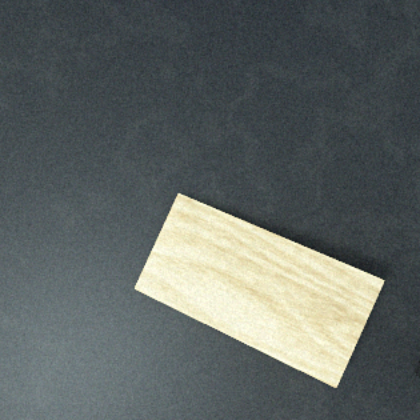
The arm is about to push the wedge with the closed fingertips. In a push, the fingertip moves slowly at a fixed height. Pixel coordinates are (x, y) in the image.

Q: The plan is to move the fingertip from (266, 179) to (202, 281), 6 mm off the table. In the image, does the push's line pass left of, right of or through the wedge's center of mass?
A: Left of it

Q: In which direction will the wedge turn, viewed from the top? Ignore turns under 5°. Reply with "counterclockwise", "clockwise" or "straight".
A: counterclockwise
